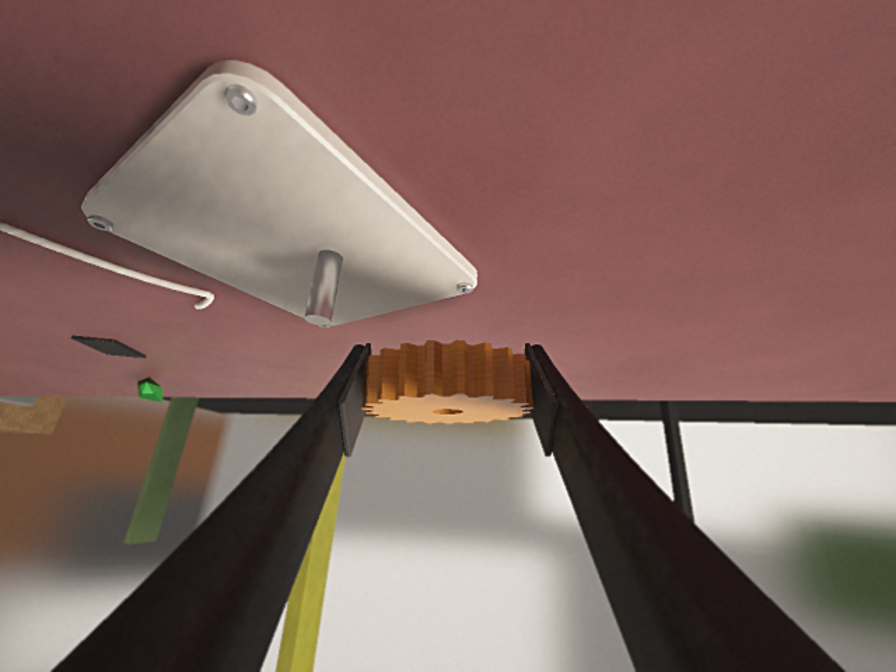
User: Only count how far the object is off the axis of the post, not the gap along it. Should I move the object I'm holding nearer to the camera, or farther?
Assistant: I should move it nearer.

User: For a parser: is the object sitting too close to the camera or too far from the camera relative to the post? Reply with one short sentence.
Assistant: It is too far from the camera.

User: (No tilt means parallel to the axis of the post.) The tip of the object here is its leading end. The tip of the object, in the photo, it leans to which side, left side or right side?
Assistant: left

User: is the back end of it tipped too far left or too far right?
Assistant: right

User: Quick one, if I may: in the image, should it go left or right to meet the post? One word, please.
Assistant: left

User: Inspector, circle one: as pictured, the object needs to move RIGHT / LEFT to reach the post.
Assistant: Left

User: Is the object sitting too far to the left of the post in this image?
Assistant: No
